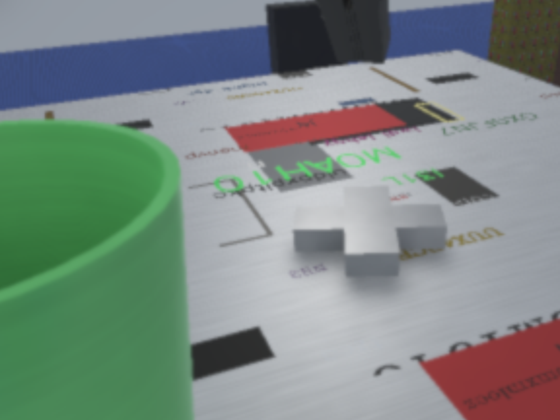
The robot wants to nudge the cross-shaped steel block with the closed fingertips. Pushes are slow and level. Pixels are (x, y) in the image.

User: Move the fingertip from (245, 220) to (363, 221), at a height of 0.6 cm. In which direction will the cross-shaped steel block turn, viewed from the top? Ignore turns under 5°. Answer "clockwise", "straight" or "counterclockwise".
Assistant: clockwise
